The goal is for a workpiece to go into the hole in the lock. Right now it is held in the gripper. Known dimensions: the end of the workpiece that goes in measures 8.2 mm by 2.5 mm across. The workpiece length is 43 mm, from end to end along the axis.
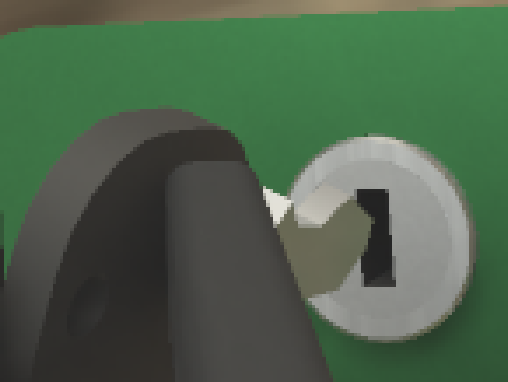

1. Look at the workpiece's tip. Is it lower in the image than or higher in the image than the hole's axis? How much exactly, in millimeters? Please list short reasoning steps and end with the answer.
Tip at [355, 227], hole at [375, 238]
Gap along the axis ≈ 27.3 mm
Pushed straight in, it lands at [400, 207]
Its miss has a component of 30.9 px up in the image
Scale that way ≈ 11.24 px/mm
Offset = 30.9 / 11.24 = 2.7 mm
Final answer: 2.7 mm higher

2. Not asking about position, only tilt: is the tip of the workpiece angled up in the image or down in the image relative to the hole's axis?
Up

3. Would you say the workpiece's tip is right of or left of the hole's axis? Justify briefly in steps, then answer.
Tip at [355, 227], hole at [375, 238]
Gap along the axis ≈ 27.3 mm
Pushed straight in, it lands at [400, 207]
Its miss has a component of 26.4 px right
Scale that way ≈ 10.6 px/mm
Offset = 26.4 / 10.6 = 2.5 mm
Final answer: Right

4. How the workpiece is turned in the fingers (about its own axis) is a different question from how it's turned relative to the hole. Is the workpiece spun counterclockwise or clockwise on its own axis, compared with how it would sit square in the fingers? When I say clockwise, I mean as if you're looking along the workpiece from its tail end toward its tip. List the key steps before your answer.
Across its tip, its midline runs from [351, 242] to [359, 212]
Square in the fingers, that would run from [356, 244] to [354, 211]
So it's rolled about 21° clockwise
Final answer: Clockwise

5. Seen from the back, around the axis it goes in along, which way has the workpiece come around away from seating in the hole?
Clockwise

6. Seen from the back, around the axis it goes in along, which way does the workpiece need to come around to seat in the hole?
Counterclockwise

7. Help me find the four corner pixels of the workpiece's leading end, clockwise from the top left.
[346, 206], [373, 219], [365, 249], [338, 236]

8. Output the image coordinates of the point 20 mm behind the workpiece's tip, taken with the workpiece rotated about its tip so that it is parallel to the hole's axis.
[311, 248]
